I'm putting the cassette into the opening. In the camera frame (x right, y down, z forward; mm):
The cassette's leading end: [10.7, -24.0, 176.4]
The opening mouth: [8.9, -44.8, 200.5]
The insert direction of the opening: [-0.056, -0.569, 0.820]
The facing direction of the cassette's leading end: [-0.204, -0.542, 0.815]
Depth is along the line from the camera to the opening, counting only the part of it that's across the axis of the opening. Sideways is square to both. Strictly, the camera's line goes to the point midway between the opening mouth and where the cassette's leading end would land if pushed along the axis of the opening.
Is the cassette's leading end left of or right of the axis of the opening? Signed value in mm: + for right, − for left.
-1
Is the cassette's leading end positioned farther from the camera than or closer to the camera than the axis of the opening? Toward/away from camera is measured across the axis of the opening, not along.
farther
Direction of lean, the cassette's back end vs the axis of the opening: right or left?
right
